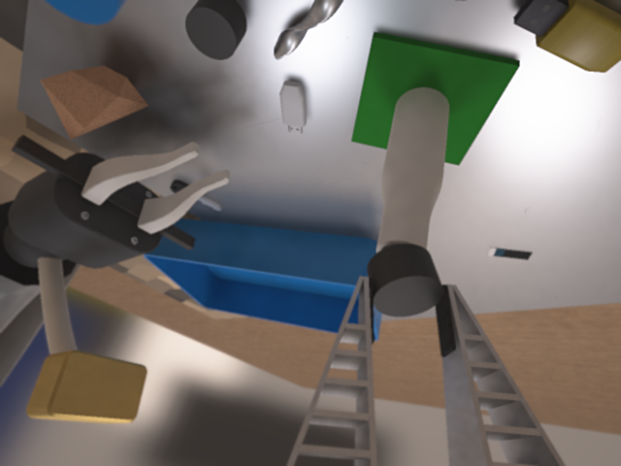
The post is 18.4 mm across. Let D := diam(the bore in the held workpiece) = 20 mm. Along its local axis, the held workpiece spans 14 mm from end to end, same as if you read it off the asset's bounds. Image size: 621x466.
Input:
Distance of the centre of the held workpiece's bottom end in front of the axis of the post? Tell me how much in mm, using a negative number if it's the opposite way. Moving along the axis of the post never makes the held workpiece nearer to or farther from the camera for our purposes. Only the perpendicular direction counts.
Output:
2
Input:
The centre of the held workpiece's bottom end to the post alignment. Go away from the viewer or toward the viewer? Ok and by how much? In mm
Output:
Away, 2 mm
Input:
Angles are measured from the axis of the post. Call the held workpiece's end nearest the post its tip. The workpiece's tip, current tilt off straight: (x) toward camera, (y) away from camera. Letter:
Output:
y
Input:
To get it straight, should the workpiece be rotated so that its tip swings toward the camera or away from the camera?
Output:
Toward the camera
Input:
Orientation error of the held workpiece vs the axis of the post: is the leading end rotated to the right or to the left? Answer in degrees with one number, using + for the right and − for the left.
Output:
-19
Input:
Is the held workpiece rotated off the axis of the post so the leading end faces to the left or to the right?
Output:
Left
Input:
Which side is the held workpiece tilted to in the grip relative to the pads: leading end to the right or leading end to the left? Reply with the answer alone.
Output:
Left
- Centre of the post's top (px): (400, 254)
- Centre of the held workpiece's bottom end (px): (398, 265)
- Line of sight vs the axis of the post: 61°
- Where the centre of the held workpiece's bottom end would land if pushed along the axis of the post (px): (400, 251)
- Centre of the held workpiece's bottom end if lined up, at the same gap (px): (398, 267)
